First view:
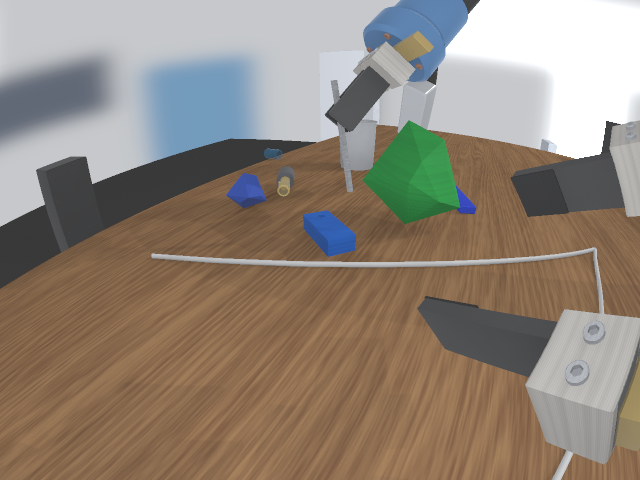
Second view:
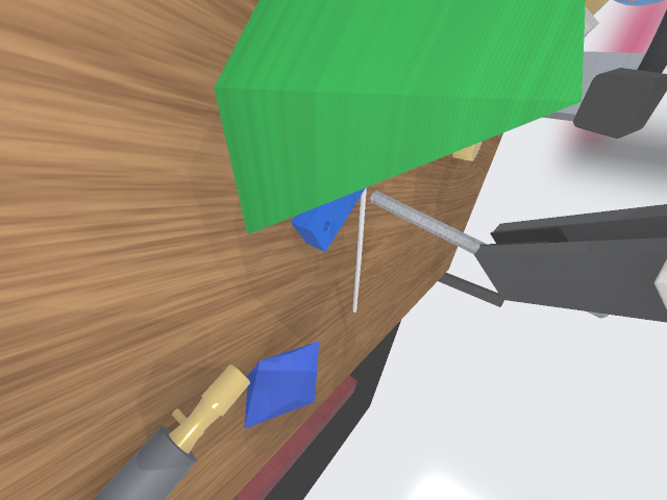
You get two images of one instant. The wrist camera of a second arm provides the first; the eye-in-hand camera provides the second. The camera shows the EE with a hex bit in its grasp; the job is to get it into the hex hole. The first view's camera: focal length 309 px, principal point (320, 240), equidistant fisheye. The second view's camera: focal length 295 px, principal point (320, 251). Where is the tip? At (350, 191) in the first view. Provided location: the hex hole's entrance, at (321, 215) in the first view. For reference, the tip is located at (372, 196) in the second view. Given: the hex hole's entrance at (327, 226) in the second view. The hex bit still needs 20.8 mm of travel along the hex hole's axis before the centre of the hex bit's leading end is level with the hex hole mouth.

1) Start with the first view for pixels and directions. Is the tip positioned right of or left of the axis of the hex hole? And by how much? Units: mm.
Right, 21.3 mm

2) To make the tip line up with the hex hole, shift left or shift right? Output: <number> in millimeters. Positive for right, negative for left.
-21.3

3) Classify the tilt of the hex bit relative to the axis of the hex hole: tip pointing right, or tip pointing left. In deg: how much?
Right, 8.4 deg

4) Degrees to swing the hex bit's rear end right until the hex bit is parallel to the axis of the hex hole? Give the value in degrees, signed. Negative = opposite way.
+8.4

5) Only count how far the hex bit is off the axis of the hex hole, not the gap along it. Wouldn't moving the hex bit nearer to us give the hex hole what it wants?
No

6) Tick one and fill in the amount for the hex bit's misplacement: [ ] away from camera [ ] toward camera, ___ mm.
Toward camera, 3.4 mm

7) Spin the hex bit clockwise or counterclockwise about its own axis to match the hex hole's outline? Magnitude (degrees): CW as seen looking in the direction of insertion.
Unclear from this view: somewhere between 17.0 deg clockwise and 13.0 deg counterclockwise. I'd look again from closer, or from another side.

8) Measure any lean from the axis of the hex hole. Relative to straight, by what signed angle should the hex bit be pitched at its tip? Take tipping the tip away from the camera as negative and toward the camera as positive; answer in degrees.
-2.5°

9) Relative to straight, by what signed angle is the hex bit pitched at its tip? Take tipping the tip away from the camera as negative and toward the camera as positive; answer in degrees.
+2.5°
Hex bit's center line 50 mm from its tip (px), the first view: (340, 122)
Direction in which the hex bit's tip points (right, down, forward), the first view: [0.16, 0.90, 0.41]
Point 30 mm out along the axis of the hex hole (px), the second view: (384, 249)
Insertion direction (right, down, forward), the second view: [-0.80, -0.36, 0.48]
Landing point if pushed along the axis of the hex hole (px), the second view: (329, 182)
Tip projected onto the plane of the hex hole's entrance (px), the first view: (349, 217)

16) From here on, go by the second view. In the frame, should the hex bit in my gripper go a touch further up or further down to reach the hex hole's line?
down
